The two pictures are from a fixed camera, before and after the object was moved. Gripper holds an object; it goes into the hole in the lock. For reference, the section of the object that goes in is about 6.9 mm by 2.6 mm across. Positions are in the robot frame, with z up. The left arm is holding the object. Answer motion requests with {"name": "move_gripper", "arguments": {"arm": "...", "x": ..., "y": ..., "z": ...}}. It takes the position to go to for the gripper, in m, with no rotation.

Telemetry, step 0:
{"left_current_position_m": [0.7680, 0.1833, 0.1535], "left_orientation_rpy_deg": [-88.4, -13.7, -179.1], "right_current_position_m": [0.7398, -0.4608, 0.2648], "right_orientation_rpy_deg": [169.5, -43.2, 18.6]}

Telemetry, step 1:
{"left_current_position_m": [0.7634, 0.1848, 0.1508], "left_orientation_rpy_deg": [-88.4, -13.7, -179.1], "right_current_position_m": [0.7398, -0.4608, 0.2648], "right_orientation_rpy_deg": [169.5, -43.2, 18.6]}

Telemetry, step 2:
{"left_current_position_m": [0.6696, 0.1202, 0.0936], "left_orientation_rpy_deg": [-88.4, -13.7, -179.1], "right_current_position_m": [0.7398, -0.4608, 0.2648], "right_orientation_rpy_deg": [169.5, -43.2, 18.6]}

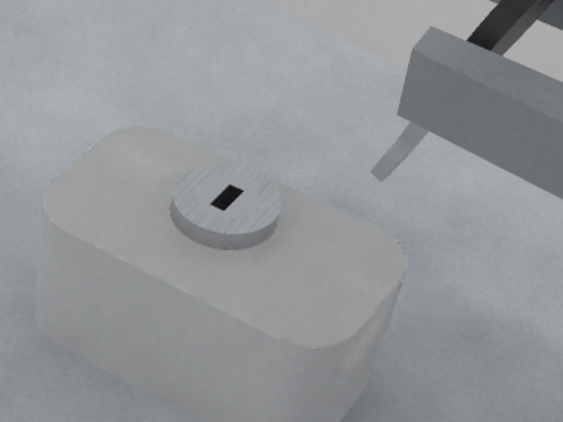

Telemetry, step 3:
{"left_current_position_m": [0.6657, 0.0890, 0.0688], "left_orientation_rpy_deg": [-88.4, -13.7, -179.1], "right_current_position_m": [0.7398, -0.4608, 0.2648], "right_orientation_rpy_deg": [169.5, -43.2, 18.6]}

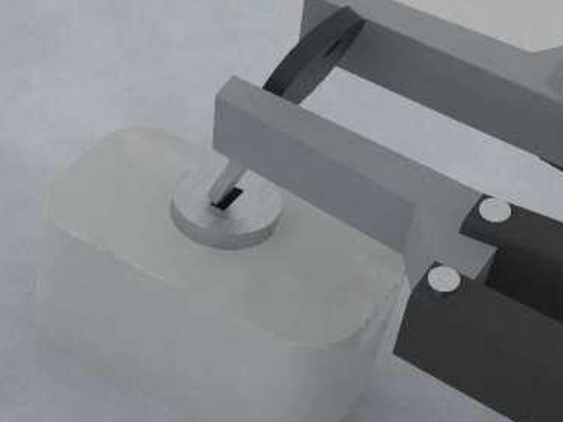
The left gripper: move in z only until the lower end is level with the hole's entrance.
{"name": "move_gripper", "arguments": {"arm": "left", "x": 0.6657, "y": 0.0890, "z": 0.0682}}
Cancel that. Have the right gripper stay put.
{"name": "move_gripper", "arguments": {"arm": "right", "x": 0.7398, "y": -0.4608, "z": 0.2648}}
